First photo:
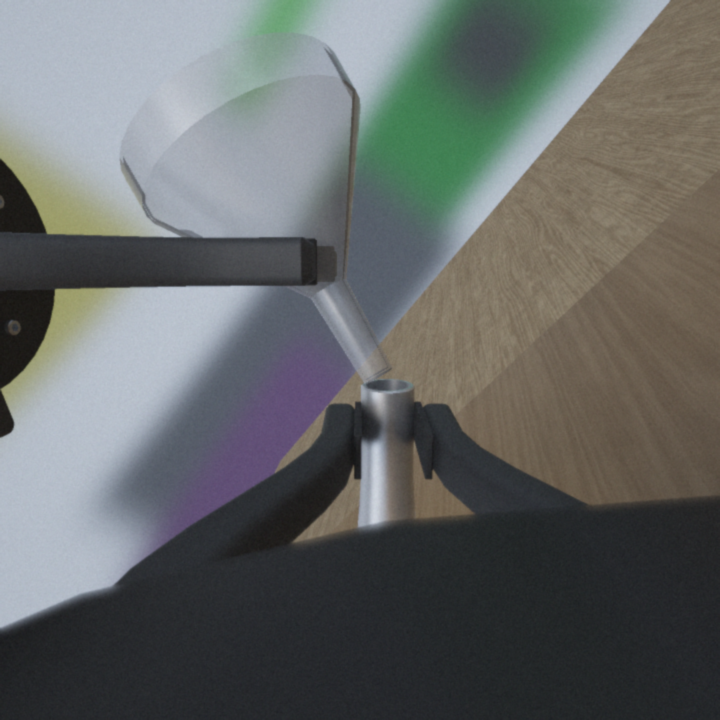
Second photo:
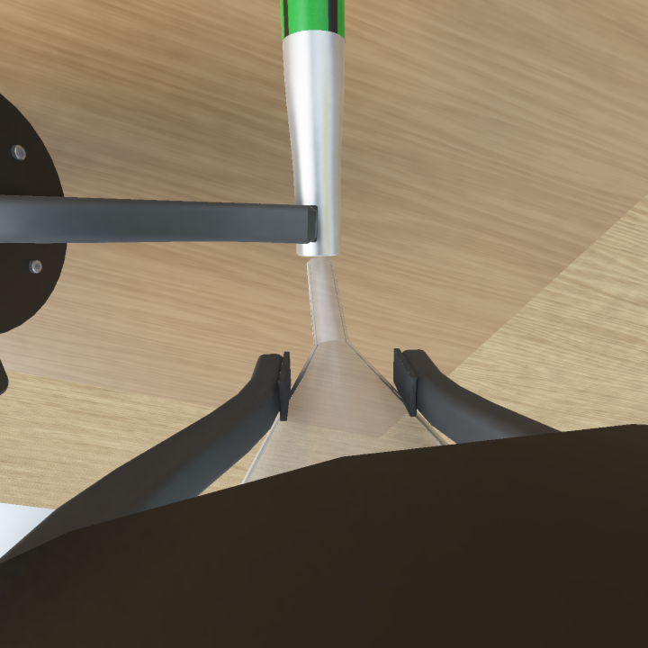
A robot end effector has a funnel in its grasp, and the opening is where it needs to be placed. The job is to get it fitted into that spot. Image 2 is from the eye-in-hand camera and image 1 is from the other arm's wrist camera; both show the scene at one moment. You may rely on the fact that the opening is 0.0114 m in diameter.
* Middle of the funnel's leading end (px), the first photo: [378, 376]
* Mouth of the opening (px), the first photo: [387, 384]
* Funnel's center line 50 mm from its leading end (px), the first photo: [282, 208]
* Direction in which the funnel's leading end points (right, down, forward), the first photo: [0.50, 0.87, 0.01]
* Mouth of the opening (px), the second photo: [319, 254]
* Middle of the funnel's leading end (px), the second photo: [319, 262]
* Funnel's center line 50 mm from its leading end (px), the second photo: [343, 428]
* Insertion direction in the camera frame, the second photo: [-0.02, -0.97, -0.25]
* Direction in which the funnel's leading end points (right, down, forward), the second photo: [-0.13, -0.95, 0.27]
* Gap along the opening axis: 0.0023 m
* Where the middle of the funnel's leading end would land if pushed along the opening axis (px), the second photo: [319, 255]
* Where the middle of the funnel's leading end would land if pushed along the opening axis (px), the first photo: [378, 384]
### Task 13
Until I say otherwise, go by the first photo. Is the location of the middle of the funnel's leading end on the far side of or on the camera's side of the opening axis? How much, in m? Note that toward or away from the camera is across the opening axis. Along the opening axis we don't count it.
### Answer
Far side, 0.0002 m
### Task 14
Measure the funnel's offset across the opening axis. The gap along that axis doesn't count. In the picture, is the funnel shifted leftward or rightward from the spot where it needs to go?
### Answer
It's shifted leftward.
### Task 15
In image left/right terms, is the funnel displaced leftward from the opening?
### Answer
Yes
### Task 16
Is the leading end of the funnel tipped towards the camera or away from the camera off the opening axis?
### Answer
Towards
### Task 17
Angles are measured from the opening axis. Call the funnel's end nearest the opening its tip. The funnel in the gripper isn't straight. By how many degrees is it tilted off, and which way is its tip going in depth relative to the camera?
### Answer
7°, tip toward the camera
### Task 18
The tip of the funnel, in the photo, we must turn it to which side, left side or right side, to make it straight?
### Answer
left
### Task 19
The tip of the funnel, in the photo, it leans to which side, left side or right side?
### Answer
right
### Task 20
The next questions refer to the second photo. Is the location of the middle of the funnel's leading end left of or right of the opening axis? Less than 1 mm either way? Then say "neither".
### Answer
neither
